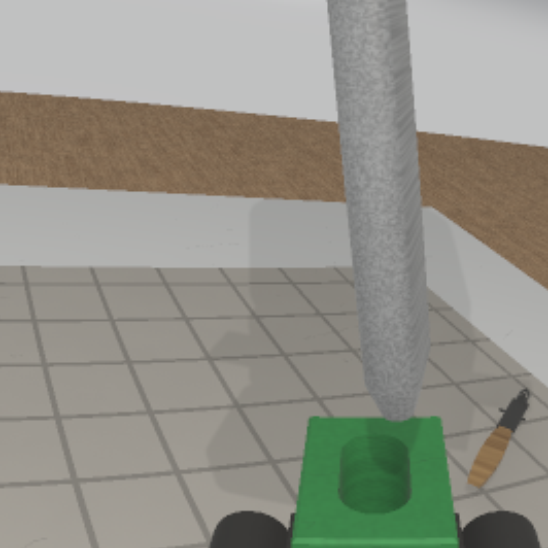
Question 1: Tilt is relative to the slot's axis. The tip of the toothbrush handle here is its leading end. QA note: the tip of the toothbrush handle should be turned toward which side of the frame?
Left
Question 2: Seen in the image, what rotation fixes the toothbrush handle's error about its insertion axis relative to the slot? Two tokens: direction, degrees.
anticlockwise 12
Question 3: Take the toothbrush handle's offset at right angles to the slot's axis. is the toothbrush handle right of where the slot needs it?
yes
